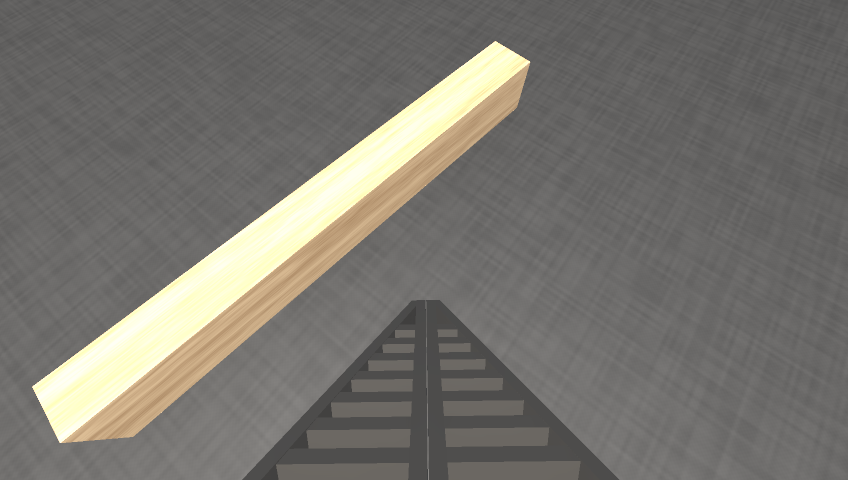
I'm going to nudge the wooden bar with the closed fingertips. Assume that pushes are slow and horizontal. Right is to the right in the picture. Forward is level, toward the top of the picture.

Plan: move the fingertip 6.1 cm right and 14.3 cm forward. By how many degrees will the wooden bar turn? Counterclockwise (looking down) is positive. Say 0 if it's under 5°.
0

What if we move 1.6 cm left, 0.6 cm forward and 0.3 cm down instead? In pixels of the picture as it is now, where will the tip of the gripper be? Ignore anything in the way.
(380, 298)

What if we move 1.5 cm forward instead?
(426, 272)

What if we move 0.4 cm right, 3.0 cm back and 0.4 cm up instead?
(439, 412)
